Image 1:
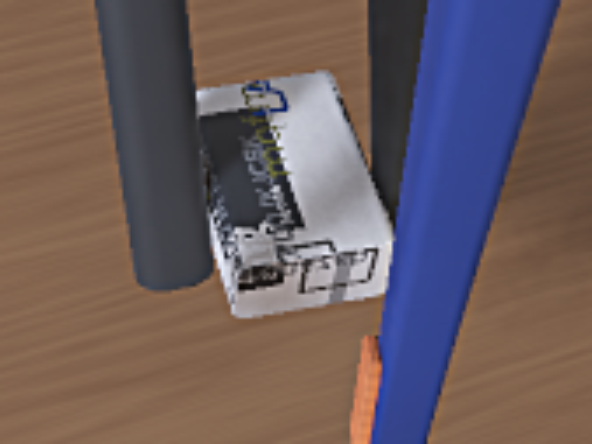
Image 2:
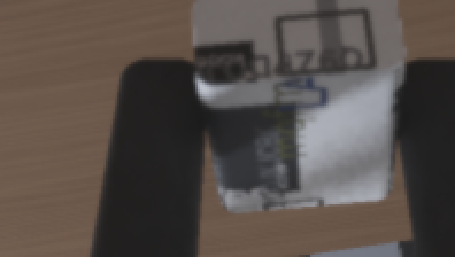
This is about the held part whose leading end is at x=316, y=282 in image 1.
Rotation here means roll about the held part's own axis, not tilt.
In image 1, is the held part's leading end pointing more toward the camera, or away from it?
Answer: toward

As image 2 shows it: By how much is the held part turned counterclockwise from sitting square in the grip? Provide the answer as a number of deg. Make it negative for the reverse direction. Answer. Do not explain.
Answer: 4

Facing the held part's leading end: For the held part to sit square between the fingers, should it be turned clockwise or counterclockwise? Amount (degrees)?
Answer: counterclockwise, 4 deg

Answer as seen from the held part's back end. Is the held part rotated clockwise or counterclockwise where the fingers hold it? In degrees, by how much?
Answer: counterclockwise, 4 deg
